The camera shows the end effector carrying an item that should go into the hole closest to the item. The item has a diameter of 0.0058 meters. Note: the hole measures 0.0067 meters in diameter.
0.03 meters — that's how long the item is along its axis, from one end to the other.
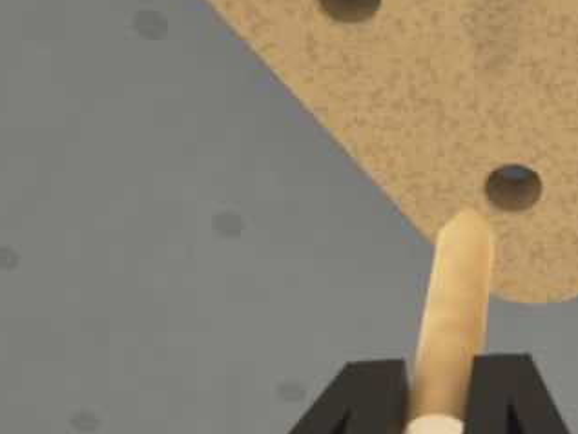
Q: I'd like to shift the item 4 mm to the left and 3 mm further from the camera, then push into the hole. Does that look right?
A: No. That move goes the wrong way. Move the item 4 mm to the right and 3 mm further from the camera. Then slide it straight in.
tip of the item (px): (469, 220)
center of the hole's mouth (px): (513, 190)
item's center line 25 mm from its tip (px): (443, 396)
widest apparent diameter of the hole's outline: 58 px
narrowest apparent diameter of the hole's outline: 47 px
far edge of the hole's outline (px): (510, 213)
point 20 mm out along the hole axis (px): (502, 307)
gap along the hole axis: 10 mm
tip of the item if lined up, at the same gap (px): (508, 244)
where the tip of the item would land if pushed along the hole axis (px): (477, 167)
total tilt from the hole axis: 0.0 degrees
